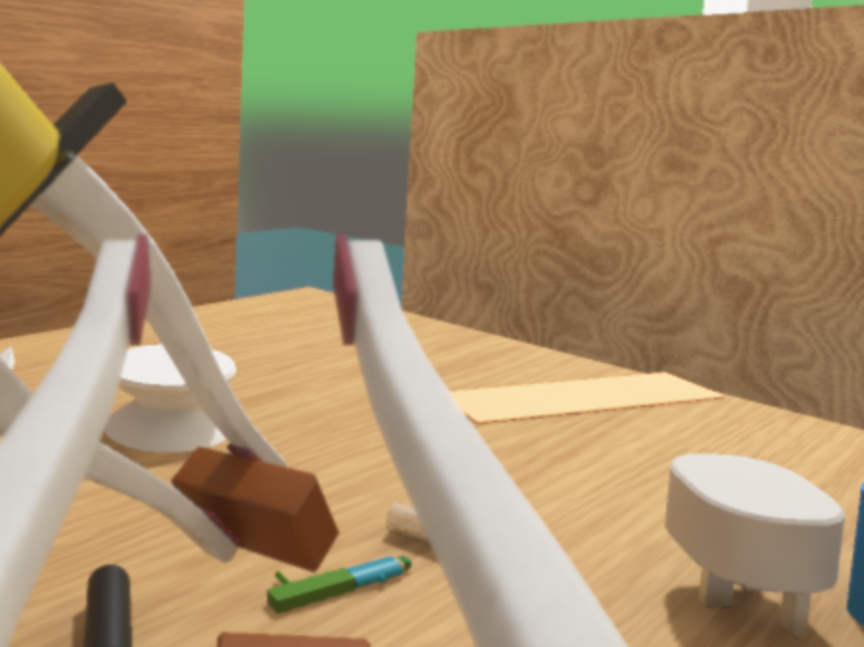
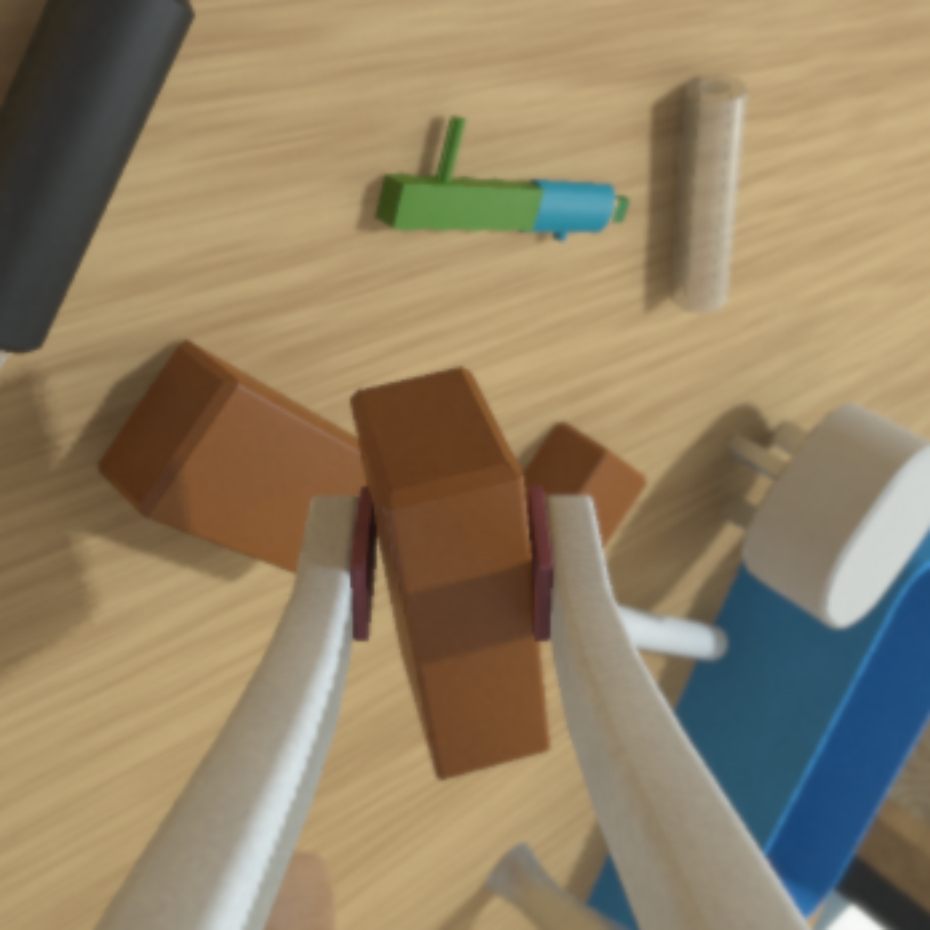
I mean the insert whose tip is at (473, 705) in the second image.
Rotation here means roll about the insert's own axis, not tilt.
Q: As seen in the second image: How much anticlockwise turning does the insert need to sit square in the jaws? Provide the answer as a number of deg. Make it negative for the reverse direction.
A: -14

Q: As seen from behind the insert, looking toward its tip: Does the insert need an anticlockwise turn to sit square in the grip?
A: no

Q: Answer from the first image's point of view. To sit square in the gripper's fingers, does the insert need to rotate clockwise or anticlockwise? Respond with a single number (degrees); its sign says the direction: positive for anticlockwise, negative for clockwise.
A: 14

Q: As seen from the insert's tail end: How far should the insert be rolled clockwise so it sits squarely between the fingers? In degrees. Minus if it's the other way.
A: 14
